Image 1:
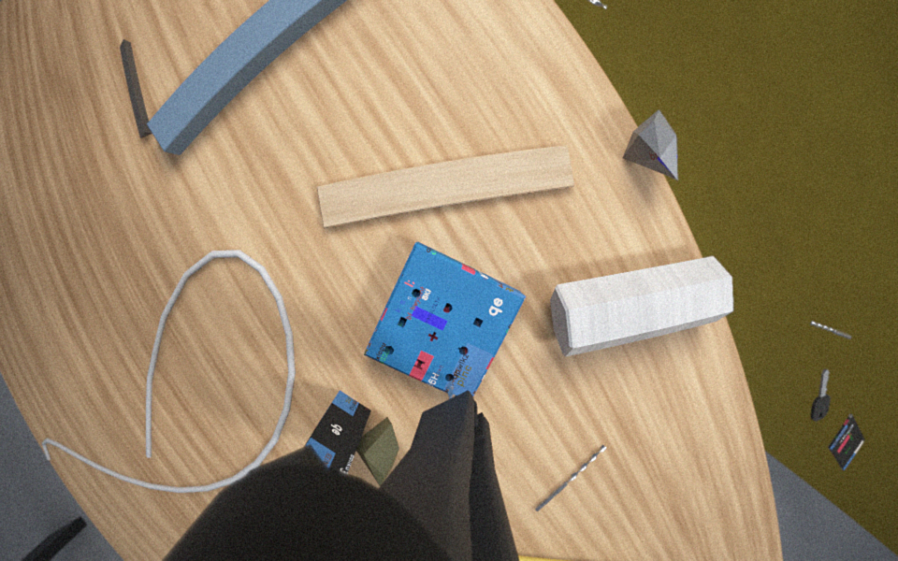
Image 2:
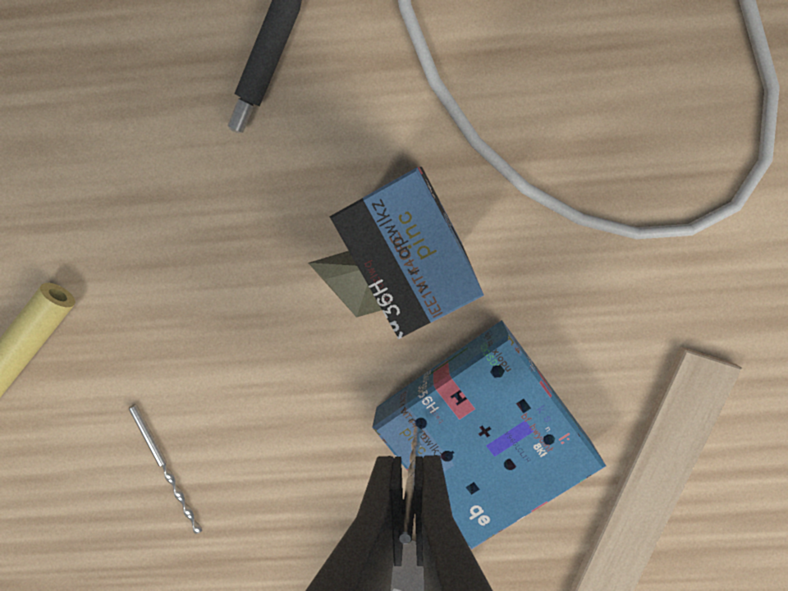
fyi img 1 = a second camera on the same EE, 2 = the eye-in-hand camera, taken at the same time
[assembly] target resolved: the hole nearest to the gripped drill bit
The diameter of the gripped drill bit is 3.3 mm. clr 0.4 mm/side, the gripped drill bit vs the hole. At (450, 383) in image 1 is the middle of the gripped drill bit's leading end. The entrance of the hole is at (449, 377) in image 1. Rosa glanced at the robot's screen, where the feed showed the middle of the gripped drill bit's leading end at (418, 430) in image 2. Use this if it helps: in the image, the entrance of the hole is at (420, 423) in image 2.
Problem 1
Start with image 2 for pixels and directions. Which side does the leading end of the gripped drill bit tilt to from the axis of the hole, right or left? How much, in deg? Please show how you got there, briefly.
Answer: Leading end at (418, 430)
50 mm back along its center line: (407, 519)
If it were straight, that would be at (414, 518)
The difference has a component of 7.4 px left
At about 4.0 px/mm, that's 7.4 / 4.0 = 1.8 mm
Its tail end leans asin(1.8 / 50) = 2° that way, so its leading end points right
Final answer: right, 2°
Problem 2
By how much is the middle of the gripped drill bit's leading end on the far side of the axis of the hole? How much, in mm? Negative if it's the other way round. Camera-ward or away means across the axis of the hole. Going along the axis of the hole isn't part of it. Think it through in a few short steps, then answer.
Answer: Image 2: leading end at (418, 430), hole at (420, 423)
Image 1: leading end at (450, 383), hole at (449, 377)
Let g be the gap along the axis, d the offset away from image 2's camera, and s the offset to the right in image 2
s ≈ -0.7 mm
In image 2 it looks 2.3 mm out along the axis: 0.42 g + 0.91 d = 2.3
In image 1 it looks 2.4 mm out along the axis: 0.35 g - 0.38 d - 0.86 s = 2.4
Solving: g = 5.3 mm, d = 0.1 mm
Final answer: 0.1
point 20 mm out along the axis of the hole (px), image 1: (450, 393)
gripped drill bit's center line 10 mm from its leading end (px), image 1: (451, 391)
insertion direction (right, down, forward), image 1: [-0.01, -0.14, 0.99]
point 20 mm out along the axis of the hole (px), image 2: (419, 451)
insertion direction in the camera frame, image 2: [0.05, -0.23, 0.97]
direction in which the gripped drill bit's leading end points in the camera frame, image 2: [0.08, -0.24, 0.97]
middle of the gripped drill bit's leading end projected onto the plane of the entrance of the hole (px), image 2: (418, 423)
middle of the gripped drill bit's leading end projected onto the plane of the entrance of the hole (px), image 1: (450, 379)
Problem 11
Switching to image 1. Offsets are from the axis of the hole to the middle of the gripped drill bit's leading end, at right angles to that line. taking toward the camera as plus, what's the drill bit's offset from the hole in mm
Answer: -0.6 mm
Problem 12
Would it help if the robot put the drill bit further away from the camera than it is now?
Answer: No
